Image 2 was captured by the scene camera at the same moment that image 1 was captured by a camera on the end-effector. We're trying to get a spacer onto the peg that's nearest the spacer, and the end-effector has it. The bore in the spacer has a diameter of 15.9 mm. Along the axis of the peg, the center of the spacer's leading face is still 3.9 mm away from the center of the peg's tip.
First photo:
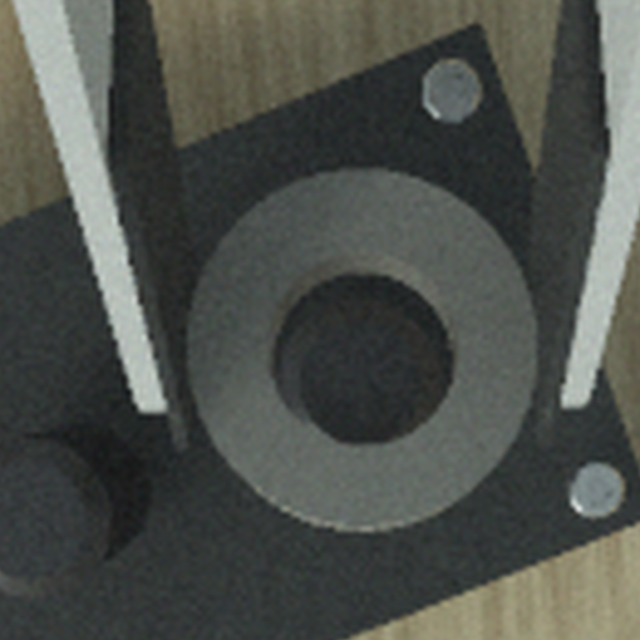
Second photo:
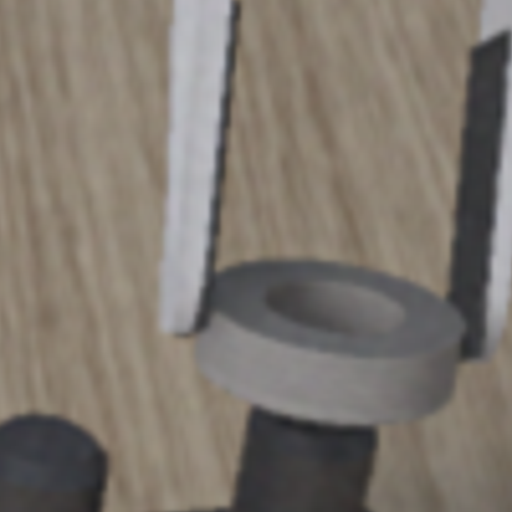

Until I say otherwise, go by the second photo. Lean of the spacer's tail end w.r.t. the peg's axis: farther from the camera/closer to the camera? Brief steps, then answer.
If it were straight, the spacer would be seen about 60° from end-on
It's seen about 69° from end-on
Its tail end leans 69 - 60 = 9° farther from the camera, so its leading end points closer to the camera
Final answer: Farther
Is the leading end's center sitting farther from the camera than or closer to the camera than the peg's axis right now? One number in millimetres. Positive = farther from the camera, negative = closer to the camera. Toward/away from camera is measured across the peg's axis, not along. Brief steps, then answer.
Leading end at (323, 374), peg at (316, 412)
Gap along the axis ≈ 3.9 mm
Pushed straight on, it lands at (317, 403)
Its miss has a component of 8.1 px farther from the camera
Scale that way ≈ 4.48 px/mm
Offset = 8.1 / 4.48 = 1.8 mm
Final answer: 1.8
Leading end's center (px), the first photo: (362, 364)
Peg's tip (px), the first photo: (360, 384)
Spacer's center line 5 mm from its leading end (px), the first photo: (362, 355)
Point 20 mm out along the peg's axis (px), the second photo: (347, 257)
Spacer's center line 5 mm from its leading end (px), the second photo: (330, 332)
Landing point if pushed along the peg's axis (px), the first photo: (362, 363)
